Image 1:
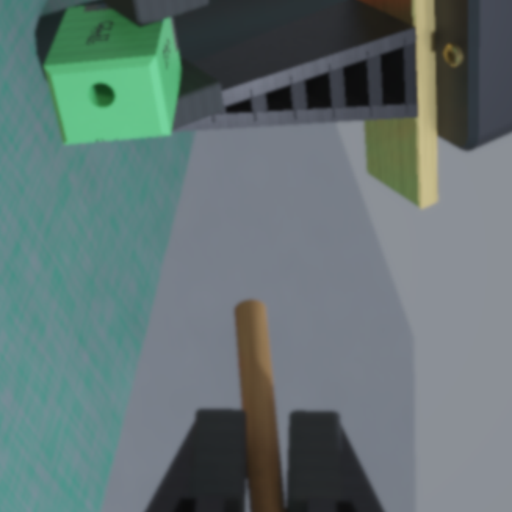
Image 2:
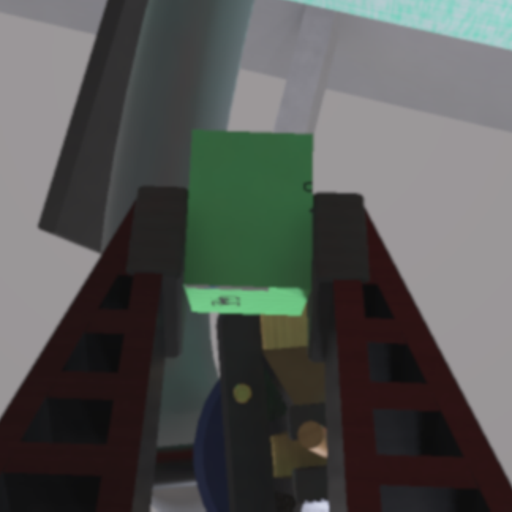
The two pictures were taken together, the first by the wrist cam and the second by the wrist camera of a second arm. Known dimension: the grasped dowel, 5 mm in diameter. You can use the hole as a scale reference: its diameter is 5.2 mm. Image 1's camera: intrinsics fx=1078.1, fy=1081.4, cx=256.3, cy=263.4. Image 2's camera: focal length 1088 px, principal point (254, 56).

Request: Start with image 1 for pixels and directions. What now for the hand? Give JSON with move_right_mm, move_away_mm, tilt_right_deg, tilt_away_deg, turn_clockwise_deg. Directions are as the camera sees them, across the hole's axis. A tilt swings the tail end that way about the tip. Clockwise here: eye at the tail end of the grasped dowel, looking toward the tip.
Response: {"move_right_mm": -30.6, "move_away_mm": -6.4, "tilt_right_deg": -8, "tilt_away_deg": -12, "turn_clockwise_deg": 0}
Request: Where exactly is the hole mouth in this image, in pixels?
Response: (101, 95)
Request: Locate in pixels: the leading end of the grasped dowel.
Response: (249, 309)
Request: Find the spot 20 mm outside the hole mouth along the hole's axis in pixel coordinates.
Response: (85, 149)
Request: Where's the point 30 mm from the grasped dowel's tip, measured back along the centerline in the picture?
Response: (265, 480)
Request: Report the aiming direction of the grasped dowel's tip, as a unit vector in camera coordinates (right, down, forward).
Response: [-0.07, -0.76, 0.65]
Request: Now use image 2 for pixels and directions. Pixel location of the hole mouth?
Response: (236, 242)
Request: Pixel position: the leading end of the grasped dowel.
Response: (310, 435)
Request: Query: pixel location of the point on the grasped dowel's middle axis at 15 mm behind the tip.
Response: (324, 442)
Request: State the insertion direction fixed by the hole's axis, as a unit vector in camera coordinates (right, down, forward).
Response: [0.01, -0.35, -0.94]
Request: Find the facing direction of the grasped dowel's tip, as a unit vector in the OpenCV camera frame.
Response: [-0.23, -0.41, -0.88]
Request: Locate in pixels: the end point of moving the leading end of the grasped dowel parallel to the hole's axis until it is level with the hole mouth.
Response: (330, 428)
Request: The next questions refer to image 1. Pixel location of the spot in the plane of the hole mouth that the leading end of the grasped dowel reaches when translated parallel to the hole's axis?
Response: (256, 152)
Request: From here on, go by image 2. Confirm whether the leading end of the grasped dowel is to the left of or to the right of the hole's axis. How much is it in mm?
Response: Right, 14.2 mm
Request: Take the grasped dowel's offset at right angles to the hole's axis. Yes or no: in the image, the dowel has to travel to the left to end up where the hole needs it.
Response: Yes
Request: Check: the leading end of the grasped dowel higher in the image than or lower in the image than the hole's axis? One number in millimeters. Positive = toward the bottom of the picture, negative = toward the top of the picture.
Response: +27.9
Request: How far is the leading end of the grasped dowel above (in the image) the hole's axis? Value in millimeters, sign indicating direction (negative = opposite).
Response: -27.9
